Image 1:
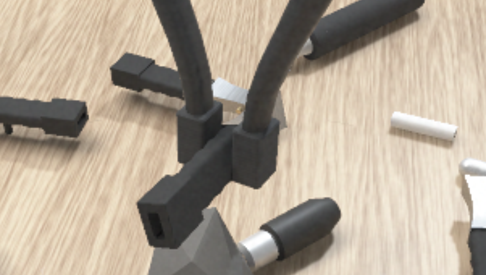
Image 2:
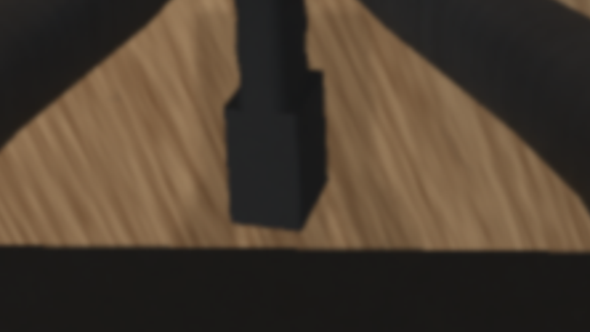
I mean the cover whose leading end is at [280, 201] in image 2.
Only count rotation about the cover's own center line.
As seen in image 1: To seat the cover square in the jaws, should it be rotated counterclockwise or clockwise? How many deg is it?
clockwise, 16°

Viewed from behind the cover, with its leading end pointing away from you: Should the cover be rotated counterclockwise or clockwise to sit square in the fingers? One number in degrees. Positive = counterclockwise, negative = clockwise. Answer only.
16

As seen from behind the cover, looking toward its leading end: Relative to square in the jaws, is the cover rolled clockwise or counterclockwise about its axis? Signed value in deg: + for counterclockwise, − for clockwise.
-16

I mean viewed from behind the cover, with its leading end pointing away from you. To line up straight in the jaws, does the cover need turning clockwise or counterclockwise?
counterclockwise
